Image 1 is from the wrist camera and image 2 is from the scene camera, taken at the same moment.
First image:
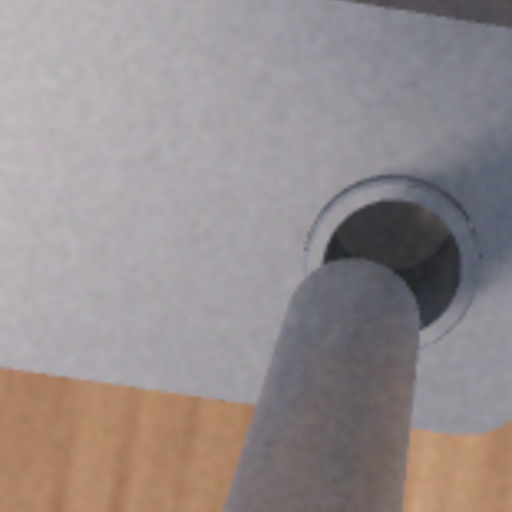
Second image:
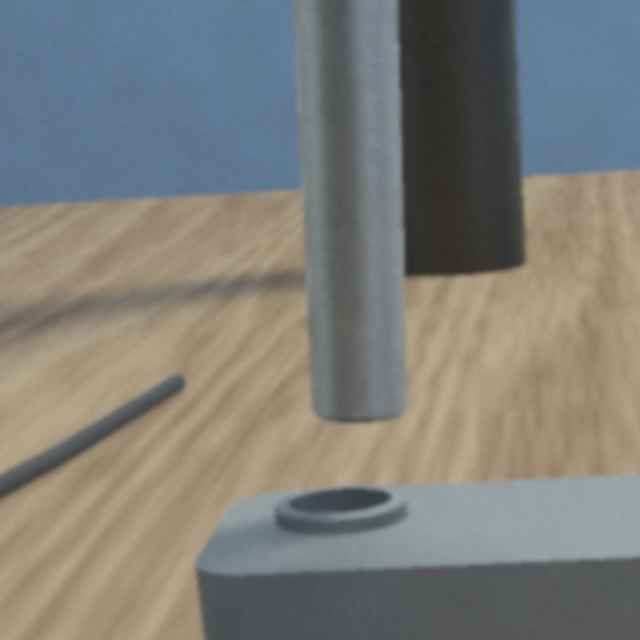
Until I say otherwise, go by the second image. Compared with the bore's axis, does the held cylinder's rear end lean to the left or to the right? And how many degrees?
Right, 3°
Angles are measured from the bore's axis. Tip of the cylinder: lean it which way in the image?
Right
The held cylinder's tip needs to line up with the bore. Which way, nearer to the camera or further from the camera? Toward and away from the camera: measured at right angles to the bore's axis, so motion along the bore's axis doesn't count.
Nearer
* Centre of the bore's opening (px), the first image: x=392, y=268
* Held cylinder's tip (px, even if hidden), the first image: x=353, y=322
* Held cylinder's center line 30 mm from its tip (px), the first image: x=326, y=451
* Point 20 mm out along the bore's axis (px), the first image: x=391, y=337
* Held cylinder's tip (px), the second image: x=359, y=415
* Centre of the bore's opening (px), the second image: x=340, y=500
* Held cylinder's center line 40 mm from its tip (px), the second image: x=348, y=82
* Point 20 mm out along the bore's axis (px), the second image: x=327, y=342
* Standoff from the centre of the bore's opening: 10.3 mm
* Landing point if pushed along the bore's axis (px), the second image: x=366, y=494
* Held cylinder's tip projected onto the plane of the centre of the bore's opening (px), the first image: x=355, y=288
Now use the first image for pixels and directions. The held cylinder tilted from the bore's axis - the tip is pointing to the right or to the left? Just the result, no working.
Right
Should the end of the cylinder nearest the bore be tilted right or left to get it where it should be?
left
